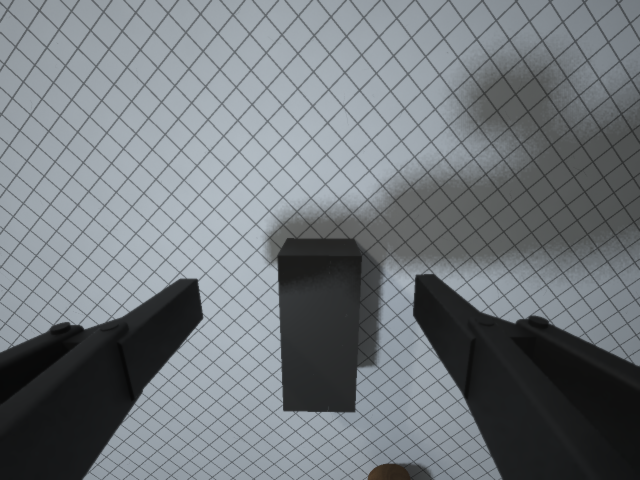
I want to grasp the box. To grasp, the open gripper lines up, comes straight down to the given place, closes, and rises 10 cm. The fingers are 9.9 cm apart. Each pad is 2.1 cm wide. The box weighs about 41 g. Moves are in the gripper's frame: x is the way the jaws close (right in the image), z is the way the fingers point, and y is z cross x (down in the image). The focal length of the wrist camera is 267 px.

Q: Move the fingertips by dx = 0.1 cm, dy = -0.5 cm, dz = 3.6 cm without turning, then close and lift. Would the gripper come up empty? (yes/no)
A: no

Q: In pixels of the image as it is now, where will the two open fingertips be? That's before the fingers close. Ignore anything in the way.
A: (228, 262) and (396, 259)

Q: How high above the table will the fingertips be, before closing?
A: 2.1 cm

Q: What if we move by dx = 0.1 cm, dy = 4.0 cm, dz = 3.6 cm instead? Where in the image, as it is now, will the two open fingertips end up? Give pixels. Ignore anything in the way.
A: (237, 330) and (393, 328)

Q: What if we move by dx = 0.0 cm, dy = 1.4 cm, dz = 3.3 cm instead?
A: (228, 294) and (394, 291)

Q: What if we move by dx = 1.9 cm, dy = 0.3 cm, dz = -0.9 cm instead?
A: (235, 313) and (465, 309)

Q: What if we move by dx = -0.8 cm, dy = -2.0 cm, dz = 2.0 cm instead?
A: (197, 247) and (387, 243)

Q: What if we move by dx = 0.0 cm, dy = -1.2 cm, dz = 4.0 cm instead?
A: (227, 251) and (393, 247)

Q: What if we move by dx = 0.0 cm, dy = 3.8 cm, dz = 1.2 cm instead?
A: (220, 351) and (402, 349)

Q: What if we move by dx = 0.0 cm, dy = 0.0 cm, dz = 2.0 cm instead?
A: (217, 281) and (401, 278)
